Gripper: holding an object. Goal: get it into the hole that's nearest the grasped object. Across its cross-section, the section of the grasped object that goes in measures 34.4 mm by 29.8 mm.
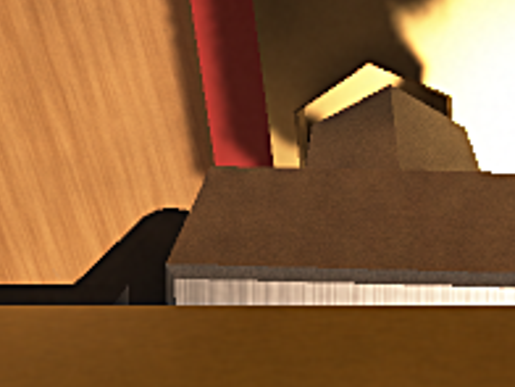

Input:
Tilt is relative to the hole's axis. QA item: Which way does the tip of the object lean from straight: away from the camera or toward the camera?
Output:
The tip leans 5° away from the camera.
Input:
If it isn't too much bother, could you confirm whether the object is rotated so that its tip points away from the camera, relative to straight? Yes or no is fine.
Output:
Yes
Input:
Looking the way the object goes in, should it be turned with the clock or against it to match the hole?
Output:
Against it
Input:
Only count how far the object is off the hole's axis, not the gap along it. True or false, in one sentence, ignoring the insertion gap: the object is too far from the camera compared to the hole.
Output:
False, it is not too far from the camera.
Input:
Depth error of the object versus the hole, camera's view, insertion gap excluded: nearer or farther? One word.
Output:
nearer
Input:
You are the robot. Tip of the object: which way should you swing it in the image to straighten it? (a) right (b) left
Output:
b
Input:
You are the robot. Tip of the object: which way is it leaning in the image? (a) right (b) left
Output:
a
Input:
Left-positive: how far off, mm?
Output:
-1.5 mm
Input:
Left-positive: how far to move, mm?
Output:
1.5 mm
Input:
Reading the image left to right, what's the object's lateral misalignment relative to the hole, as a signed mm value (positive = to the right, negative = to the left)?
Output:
+1.5 mm
